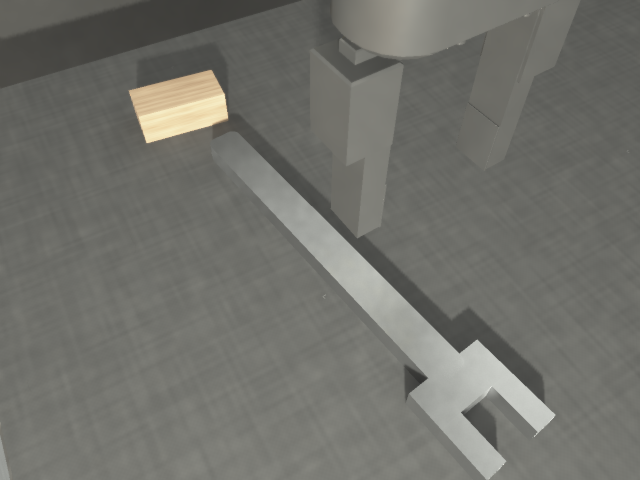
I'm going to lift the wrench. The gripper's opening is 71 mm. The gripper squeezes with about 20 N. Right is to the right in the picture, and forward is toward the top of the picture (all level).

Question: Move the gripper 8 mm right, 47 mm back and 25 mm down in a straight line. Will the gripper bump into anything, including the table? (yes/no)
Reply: no
